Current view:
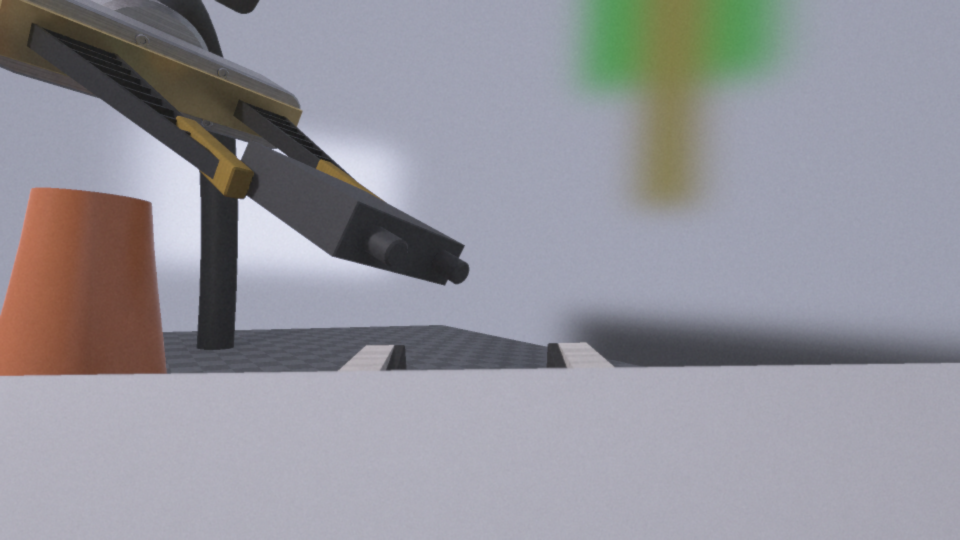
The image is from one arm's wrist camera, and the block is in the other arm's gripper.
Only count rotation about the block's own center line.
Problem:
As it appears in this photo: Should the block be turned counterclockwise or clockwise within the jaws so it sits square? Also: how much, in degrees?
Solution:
Counterclockwise, 7°
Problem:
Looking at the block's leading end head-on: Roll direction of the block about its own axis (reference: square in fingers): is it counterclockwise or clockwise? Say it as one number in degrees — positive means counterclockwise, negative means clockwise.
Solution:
-7
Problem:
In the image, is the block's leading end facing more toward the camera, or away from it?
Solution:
Toward
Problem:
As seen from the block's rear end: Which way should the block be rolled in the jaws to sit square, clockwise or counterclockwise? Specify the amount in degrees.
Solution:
Clockwise, 7°
